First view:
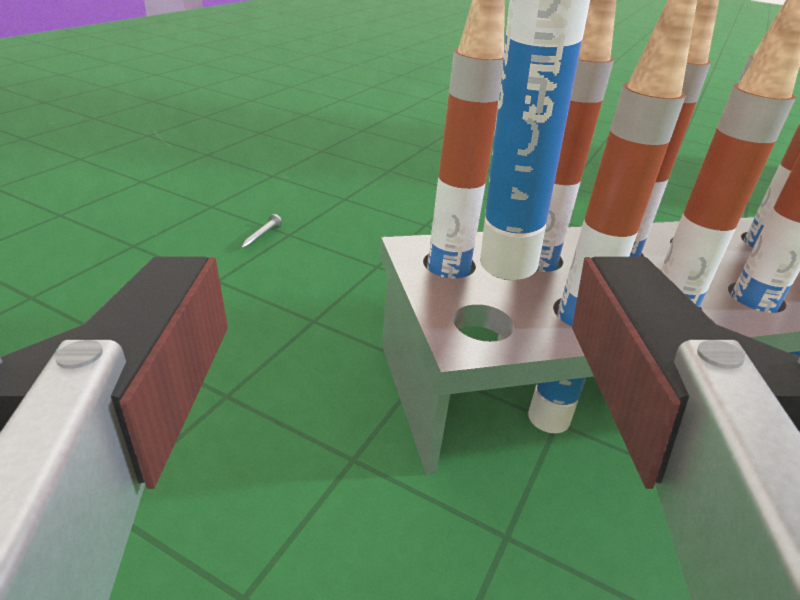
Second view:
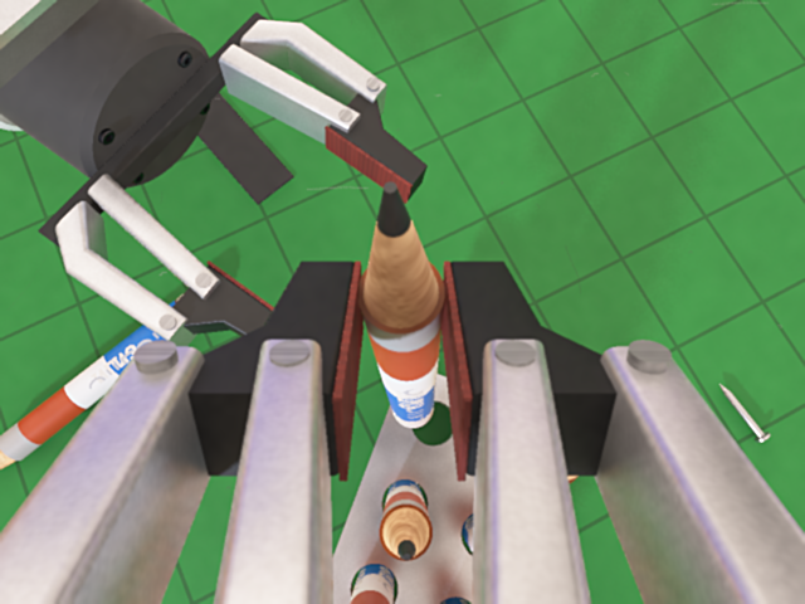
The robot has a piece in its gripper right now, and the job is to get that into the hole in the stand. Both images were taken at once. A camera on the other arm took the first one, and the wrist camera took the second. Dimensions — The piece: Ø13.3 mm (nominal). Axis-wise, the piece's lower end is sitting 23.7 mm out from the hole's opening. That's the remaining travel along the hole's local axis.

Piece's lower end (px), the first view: (508, 265)
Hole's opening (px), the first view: (483, 322)
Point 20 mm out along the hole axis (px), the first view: (496, 258)
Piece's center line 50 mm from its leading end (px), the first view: (543, 40)
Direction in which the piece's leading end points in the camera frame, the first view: [0.00, 0.76, 0.65]
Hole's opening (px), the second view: (433, 423)
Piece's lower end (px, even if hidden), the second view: (412, 407)
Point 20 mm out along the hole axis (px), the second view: (436, 421)
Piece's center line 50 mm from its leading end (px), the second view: (409, 372)
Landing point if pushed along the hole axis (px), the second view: (411, 410)
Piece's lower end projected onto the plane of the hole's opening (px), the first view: (491, 344)
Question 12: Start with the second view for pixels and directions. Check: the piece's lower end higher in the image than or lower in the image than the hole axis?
Higher
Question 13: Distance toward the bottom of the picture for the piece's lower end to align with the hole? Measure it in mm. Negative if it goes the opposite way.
4.4
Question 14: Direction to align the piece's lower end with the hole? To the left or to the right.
Right
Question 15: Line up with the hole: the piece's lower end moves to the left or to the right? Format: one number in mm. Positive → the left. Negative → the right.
-8.0
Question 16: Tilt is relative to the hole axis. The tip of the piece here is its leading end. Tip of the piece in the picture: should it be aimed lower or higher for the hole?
higher
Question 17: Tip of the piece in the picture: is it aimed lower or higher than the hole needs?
lower
